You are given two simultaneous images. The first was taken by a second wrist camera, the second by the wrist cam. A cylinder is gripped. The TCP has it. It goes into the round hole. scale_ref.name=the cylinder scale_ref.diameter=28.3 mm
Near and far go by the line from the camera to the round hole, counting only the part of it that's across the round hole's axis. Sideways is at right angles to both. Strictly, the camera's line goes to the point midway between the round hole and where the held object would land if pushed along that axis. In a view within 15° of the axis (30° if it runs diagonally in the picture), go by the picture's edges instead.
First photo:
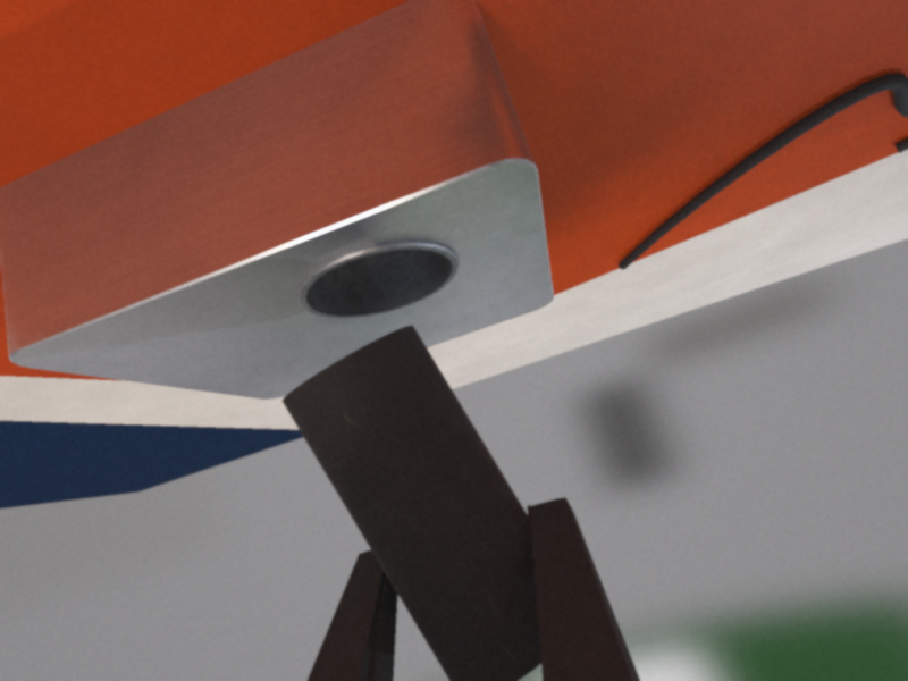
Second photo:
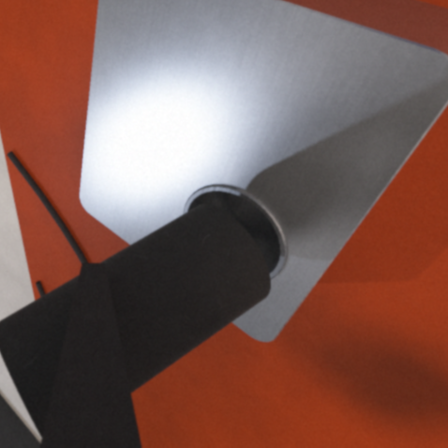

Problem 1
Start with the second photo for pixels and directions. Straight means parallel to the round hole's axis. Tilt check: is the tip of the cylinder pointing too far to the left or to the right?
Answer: right
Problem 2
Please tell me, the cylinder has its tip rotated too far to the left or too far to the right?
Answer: Too far to the right.
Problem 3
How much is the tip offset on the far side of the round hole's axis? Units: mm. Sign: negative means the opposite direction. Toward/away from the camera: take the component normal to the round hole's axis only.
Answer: -9.5
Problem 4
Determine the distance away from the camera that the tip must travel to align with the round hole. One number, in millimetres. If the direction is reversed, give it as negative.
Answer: 9.5
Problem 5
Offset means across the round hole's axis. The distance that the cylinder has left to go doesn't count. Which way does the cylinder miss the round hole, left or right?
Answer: right
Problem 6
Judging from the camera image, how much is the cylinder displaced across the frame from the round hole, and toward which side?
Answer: 2.5 mm toward the right
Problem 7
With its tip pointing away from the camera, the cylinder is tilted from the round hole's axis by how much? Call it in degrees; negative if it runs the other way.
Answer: -16
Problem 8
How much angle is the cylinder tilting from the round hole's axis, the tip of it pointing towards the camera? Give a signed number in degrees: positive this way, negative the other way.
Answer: 16
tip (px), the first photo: [350, 363]
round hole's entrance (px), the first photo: [381, 286]
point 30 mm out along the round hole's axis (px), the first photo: [419, 427]
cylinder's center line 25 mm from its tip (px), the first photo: [417, 474]
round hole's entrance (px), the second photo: [229, 235]
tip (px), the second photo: [227, 252]
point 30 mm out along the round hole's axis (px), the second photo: [171, 294]
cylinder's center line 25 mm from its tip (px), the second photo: [149, 301]
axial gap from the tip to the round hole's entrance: 14.6 mm
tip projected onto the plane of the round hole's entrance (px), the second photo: [253, 224]
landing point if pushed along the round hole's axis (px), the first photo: [333, 294]
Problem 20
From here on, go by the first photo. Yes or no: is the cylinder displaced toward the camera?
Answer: Yes
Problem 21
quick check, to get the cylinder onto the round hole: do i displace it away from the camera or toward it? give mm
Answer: away from the camera, 1.7 mm
